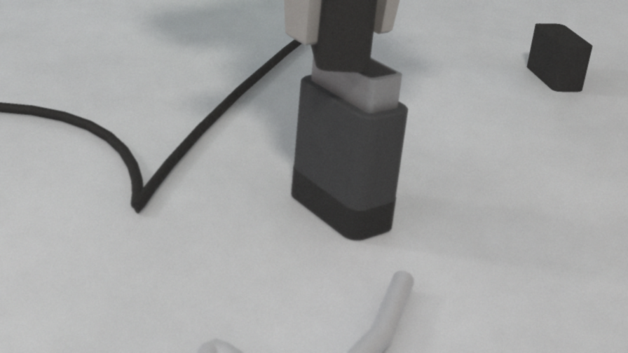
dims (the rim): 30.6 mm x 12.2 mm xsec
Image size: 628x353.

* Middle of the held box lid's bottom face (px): (337, 52)
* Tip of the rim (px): (356, 60)
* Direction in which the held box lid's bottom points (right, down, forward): [-0.08, 0.89, 0.46]
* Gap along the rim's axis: 1.7 mm
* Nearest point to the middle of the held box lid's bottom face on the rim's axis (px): (357, 55)
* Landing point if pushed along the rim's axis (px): (336, 57)
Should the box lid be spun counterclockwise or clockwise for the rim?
Counterclockwise
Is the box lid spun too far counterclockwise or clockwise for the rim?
Clockwise
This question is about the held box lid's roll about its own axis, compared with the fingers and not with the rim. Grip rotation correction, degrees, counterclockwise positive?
+31°
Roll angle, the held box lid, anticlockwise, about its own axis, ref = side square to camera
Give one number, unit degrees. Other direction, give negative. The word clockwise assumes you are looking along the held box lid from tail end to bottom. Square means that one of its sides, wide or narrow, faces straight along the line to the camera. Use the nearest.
8
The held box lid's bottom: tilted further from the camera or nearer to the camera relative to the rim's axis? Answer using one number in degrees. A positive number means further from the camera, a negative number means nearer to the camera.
0
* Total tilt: 0 degrees
